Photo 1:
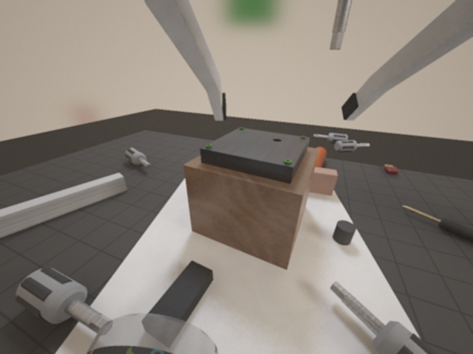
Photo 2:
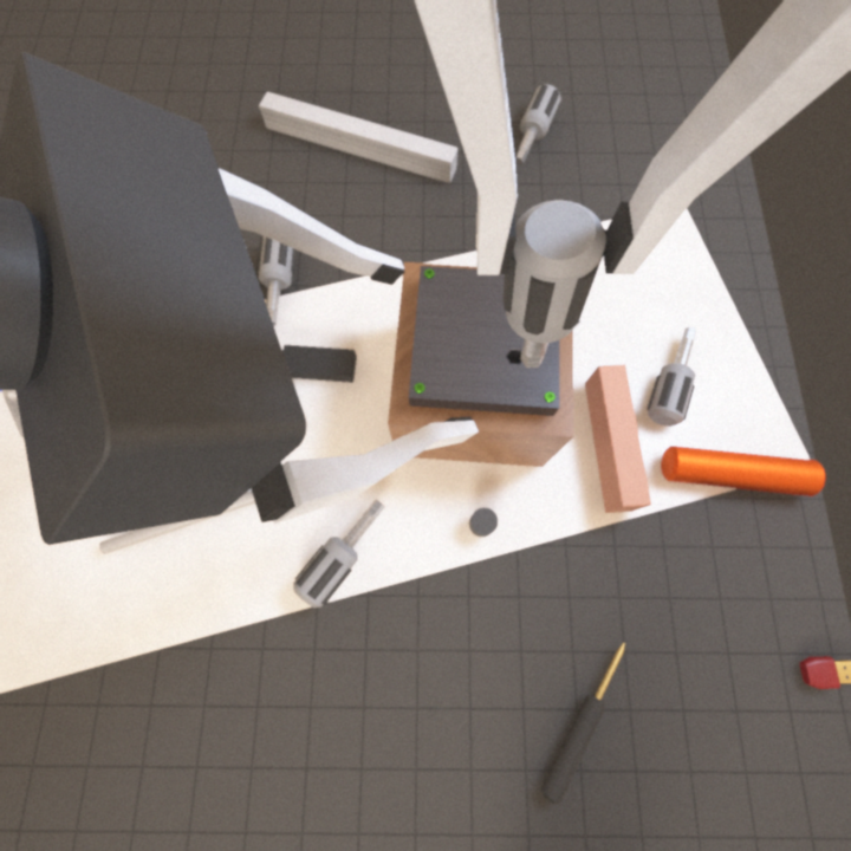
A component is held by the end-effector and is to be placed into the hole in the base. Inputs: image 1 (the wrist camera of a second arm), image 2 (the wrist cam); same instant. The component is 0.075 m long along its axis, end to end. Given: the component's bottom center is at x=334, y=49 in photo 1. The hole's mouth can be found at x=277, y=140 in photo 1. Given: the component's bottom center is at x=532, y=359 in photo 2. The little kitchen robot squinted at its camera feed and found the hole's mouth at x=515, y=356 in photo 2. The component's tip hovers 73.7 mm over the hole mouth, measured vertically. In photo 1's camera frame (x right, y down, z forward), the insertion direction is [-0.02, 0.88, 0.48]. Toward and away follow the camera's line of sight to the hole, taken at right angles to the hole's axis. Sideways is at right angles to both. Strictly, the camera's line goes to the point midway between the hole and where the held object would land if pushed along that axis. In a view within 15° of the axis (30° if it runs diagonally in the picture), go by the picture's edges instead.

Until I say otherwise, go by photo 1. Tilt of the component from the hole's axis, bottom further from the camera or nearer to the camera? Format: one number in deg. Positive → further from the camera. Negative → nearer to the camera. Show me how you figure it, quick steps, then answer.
If it were straight, the component would be seen about 95° from end-on
It's seen about 89° from end-on
Its back end leans 95 - 89 = 6° nearer to the camera, so its bottom points further from the camera
Answer: +6
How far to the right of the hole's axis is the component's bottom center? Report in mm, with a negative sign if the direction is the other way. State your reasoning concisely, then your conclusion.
Bottom at x=334, y=49, hole at x=277, y=140
Gap along the axis ≈ 73.7 mm
Pushed straight in, it lands at x=313, y=147
Its miss has a component of 37.3 px to the right
Scale that way ≈ 1.1 px/mm
Offset = 37.3 / 1.1 = 33.9 mm
Answer: +33.9
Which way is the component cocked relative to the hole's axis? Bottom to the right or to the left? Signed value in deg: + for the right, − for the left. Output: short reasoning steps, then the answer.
Bottom at x=334, y=49
20 mm back along its center line: x=342, y=13
If it were straight, that would be at x=342, y=14
The difference has a component of 0.8 px to the left
At about 1.65 px/mm, that's 0.8 / 1.65 = 0.5 mm
Its back end leans asin(0.5 / 20) = 1° that way, so its bottom points to the right
Answer: +1
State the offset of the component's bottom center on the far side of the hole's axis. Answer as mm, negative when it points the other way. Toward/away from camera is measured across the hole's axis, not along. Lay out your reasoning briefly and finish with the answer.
Photo 1: bottom at x=334, y=49, hole at x=277, y=140
Photo 2: bottom at x=532, y=359, hole at x=515, y=356
Let g be the gap along the axis, d the offset away from photo 1's camera, and s the offset to the right in photo 1
s ≈ 33.9 mm
In photo 1 it looks 66.6 mm out along the axis: 0.95 g + 0.3 d - 0.03 s = 66.6
In photo 2 it looks 6.4 mm across the axis (right is positive): 0.89 d + 0.45 s = 6.4
Solving: g = 74.3 mm, d = -9.9 mm
Answer: -9.9
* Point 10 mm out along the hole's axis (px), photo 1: x=278, y=129
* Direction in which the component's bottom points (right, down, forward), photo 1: [0.04, 0.83, 0.55]
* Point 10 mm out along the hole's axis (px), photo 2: x=518, y=348
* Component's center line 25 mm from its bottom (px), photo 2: x=538, y=327
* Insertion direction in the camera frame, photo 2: [0.00, 0.29, 0.96]
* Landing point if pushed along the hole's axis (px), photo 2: x=504, y=417
